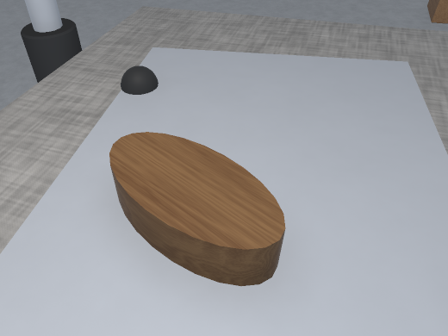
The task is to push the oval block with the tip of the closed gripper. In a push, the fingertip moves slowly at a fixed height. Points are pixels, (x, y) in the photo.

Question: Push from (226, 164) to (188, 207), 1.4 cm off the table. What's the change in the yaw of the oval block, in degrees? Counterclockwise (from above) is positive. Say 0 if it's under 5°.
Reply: 0
